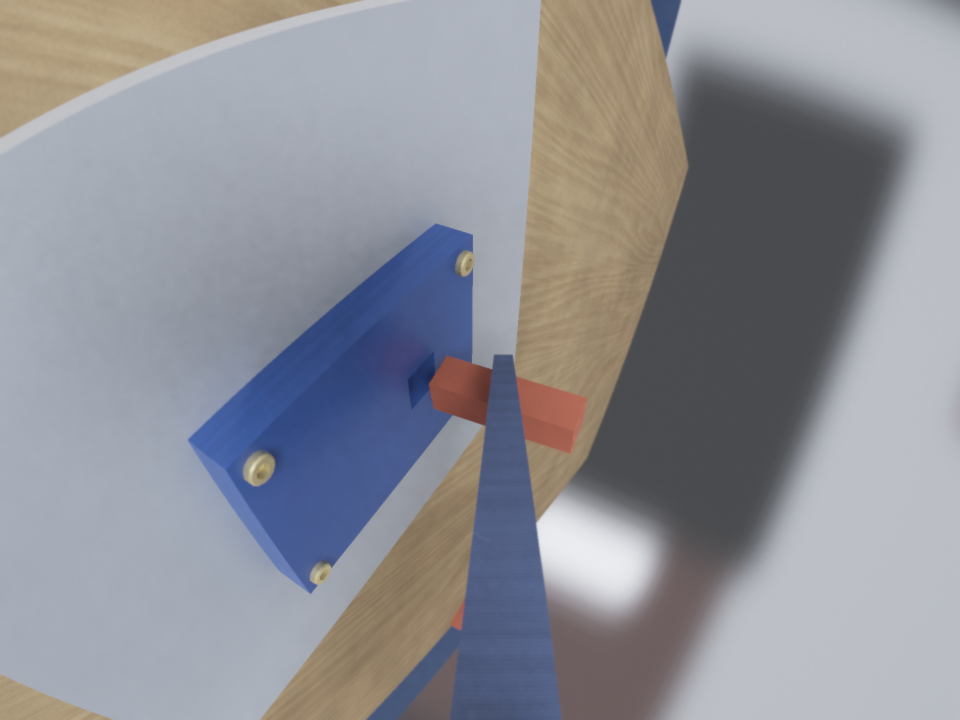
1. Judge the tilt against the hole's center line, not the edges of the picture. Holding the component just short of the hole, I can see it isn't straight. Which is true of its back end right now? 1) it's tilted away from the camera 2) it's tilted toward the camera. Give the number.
1
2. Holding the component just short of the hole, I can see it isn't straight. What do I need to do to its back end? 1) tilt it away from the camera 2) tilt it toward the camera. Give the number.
2
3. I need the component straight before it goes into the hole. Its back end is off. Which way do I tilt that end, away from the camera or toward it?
Toward the camera.
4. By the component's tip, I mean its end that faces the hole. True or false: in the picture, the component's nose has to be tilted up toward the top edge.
True
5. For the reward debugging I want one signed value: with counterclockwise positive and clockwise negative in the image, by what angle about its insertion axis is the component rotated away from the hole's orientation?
5°
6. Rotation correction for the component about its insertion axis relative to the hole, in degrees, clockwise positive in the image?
+5
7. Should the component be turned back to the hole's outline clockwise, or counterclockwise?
clockwise
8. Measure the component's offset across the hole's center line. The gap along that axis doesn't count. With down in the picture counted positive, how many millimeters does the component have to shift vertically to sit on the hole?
1.6 mm
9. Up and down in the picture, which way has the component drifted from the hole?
Up
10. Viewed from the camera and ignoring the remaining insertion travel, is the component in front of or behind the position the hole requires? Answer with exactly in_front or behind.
behind
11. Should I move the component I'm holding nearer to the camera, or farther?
I should move it nearer.
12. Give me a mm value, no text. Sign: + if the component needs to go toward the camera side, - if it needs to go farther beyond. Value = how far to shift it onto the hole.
3.0
